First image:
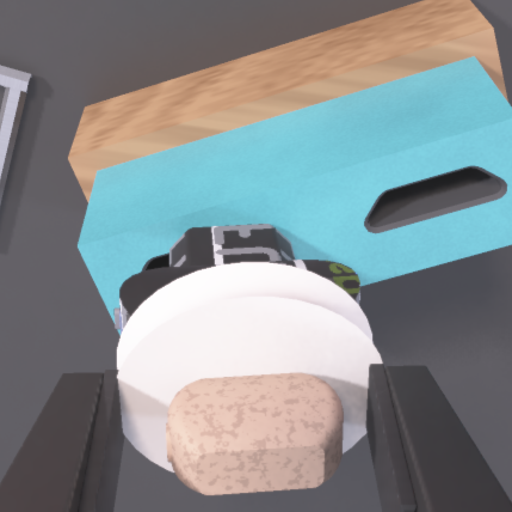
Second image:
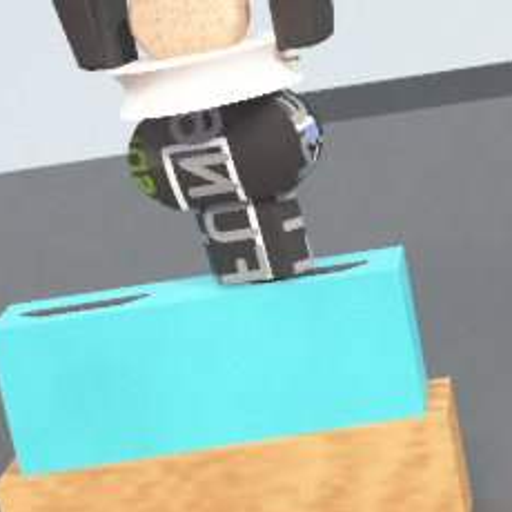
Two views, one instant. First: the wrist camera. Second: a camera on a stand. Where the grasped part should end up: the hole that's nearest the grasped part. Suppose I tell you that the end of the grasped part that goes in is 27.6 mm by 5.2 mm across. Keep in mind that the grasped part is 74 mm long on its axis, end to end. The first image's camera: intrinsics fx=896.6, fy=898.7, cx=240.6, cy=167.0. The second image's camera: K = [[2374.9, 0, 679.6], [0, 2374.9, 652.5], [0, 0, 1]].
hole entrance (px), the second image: (303, 273)
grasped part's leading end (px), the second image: (261, 277)
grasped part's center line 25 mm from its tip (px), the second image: (234, 179)
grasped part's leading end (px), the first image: (230, 235)
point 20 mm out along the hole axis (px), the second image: (288, 194)
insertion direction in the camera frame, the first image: [-0.02, -0.46, 0.89]
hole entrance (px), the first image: (198, 264)
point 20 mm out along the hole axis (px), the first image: (196, 316)
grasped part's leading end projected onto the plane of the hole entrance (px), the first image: (230, 231)
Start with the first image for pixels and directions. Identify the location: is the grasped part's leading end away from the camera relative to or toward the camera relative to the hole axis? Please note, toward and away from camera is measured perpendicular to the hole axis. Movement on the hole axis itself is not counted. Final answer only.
toward
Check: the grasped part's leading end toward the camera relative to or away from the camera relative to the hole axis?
toward
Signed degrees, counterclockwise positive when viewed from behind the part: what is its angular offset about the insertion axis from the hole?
-16.9
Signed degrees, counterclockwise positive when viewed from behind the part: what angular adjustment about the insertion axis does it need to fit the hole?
+16.9
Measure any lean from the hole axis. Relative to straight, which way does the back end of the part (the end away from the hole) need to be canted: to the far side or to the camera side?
Far side
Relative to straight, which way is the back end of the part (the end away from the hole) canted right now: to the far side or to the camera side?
Camera side
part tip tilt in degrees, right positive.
-3.0
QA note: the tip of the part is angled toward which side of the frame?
Left
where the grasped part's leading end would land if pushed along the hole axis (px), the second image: (262, 284)
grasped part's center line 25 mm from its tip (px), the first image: (237, 295)
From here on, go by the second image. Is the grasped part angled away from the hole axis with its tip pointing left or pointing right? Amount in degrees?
3.9° right
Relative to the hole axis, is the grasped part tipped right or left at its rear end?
left
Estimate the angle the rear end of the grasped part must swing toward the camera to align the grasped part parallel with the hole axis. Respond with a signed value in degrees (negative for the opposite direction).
-1.2
